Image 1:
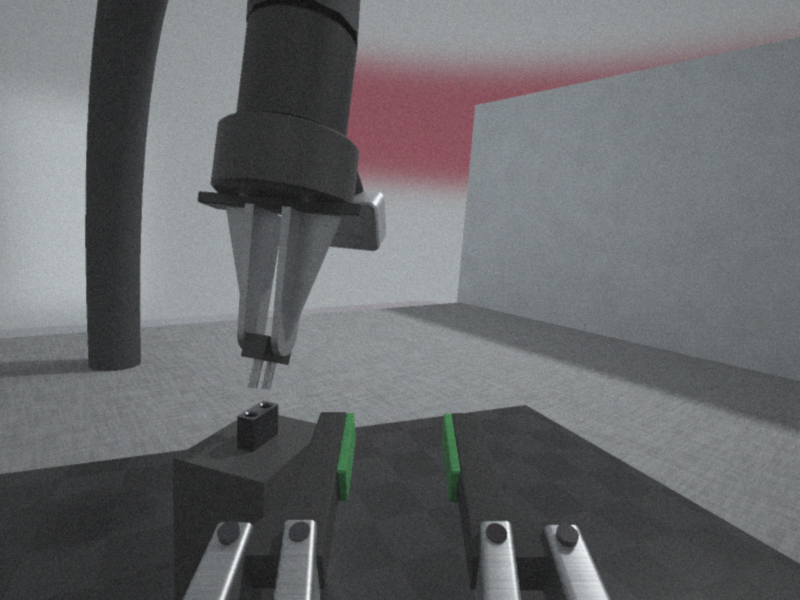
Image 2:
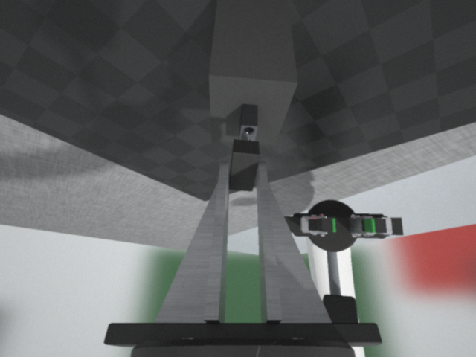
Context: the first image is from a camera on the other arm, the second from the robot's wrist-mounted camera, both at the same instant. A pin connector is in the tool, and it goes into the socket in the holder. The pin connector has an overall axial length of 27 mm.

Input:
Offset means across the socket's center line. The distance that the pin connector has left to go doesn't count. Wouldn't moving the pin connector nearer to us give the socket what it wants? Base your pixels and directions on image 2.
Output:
No
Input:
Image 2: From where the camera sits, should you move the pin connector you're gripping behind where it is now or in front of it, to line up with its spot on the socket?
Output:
Behind
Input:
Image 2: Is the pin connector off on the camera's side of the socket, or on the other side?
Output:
the camera's side
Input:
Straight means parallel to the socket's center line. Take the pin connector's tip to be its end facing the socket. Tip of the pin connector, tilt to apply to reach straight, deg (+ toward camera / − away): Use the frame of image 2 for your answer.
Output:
21.7°
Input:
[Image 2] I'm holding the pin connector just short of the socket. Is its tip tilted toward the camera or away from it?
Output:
Away from the camera.
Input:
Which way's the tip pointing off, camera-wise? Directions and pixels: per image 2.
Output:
Away from the camera.
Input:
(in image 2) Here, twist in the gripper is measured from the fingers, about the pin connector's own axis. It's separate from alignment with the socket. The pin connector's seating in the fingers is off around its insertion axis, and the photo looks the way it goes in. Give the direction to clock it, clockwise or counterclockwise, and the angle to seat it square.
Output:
counterclockwise, 6.9°
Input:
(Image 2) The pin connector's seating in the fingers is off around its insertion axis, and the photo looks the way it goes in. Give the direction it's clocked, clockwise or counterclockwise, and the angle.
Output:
clockwise, 6.9°
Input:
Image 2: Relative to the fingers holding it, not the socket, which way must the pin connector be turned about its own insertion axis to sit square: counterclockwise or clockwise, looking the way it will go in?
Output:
Counterclockwise
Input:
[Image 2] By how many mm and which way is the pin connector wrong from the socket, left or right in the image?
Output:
2.8 mm left
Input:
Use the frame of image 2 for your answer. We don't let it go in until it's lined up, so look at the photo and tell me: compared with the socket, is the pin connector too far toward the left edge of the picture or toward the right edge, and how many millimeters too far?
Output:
Toward the left edge, 2.8 mm
